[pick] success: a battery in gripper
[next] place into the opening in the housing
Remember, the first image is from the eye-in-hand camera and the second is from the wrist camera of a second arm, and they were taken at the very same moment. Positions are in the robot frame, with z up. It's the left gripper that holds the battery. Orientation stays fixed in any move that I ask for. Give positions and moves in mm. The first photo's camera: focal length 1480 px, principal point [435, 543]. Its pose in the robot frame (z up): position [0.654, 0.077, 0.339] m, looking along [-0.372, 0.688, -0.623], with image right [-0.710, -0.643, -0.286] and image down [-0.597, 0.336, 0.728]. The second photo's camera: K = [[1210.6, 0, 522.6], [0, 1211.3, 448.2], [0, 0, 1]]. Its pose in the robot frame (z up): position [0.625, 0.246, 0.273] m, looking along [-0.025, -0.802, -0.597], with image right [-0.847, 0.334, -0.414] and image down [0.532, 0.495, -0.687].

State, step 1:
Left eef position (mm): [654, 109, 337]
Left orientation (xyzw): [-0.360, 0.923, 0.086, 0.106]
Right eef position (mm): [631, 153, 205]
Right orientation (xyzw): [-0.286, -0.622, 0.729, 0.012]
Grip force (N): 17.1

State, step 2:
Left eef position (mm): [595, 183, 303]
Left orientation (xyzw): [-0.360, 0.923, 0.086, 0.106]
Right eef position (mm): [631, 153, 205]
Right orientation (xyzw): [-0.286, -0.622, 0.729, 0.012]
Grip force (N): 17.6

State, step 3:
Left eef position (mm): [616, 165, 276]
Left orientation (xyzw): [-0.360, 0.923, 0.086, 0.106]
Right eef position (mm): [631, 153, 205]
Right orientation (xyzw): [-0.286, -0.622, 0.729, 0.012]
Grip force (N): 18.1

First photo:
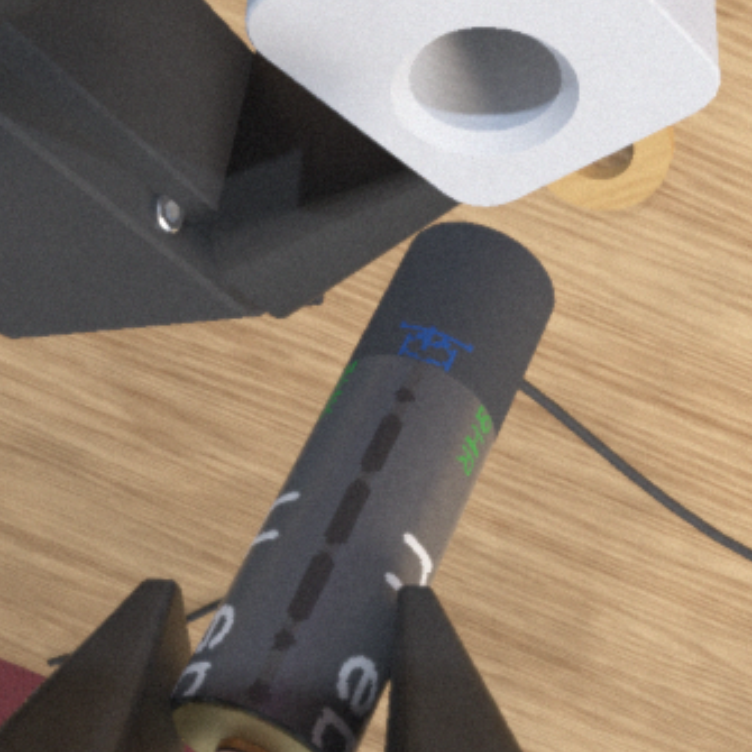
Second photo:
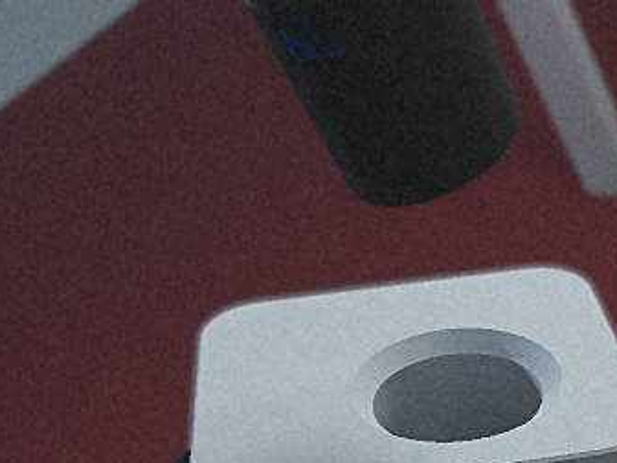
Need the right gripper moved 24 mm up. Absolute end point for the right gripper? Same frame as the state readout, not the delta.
[631, 153, 229]
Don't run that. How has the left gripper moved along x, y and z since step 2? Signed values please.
[21, -18, -27]
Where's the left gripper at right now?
[616, 165, 276]
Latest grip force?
18.1 N
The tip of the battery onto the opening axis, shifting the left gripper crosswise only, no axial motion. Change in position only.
[0, 0, 0]
